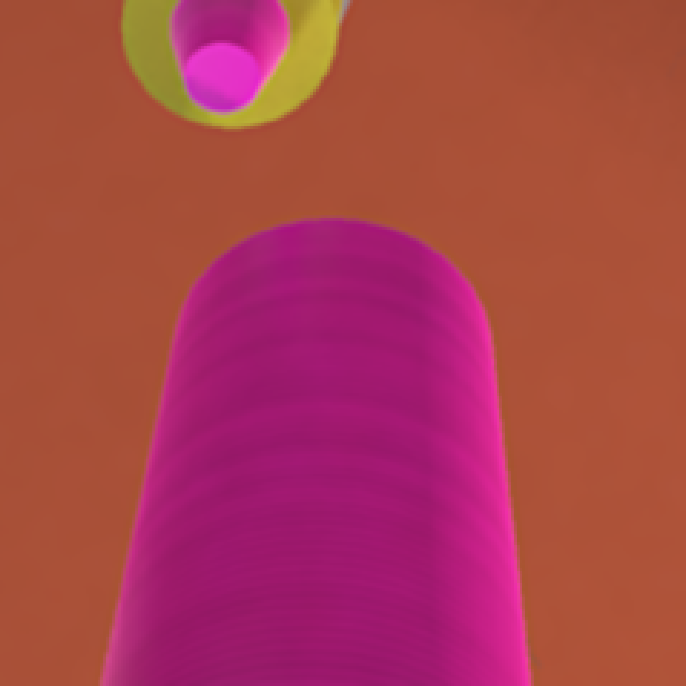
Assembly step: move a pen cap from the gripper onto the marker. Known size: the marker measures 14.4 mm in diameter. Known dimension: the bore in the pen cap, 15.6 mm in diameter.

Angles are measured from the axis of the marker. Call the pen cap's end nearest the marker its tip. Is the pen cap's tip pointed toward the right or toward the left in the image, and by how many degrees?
Toward the right, 2°
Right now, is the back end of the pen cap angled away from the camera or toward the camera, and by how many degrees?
Away from the camera, 2 degrees
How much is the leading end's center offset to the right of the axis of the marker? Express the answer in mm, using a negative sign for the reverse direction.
7.1
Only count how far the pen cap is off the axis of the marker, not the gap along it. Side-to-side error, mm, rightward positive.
7.1 mm
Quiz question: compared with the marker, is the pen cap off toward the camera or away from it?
Away from it
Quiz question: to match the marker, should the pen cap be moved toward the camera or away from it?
Toward it
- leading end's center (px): (333, 351)
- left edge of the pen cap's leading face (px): (175, 341)
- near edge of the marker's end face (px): (223, 43)
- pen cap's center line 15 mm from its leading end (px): (324, 542)
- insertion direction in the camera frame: [-0.04, -0.36, 0.93]
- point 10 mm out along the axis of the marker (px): (209, 161)
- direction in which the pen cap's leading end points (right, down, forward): [0.00, -0.39, 0.92]
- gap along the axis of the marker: 4.1 mm
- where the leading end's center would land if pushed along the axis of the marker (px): (332, 311)
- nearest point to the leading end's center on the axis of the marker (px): (217, 109)
